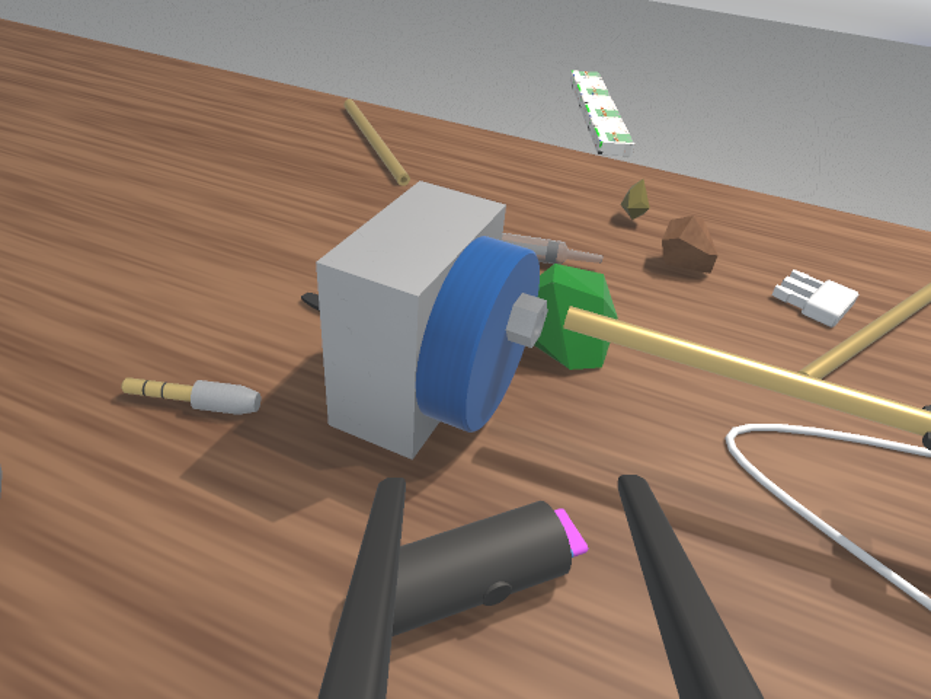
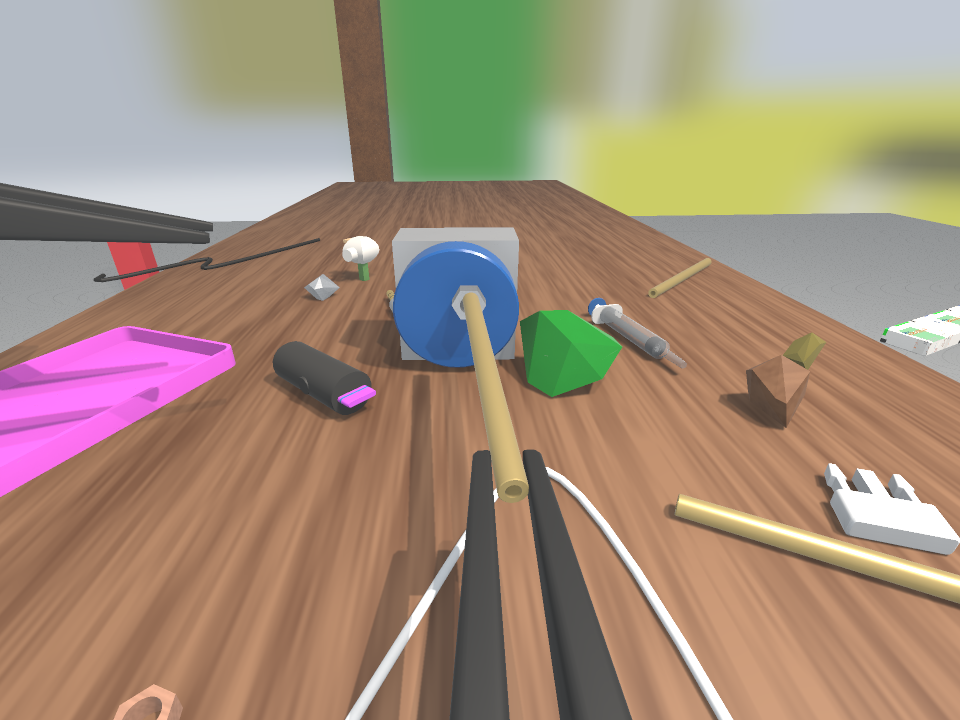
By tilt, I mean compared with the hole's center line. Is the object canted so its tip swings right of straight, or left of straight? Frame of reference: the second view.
Left
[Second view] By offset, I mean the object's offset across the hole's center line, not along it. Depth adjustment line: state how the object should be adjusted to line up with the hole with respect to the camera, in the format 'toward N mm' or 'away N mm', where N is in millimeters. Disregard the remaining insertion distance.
away 6 mm
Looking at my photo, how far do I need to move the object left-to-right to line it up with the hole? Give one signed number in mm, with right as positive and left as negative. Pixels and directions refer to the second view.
-1 mm
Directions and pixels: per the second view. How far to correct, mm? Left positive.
1 mm
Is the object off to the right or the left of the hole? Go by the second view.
It's off to the right.
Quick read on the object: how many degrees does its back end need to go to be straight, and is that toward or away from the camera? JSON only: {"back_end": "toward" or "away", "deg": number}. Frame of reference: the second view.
{"back_end": "toward", "deg": 2}
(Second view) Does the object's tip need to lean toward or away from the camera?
It needs to lean away from the camera.
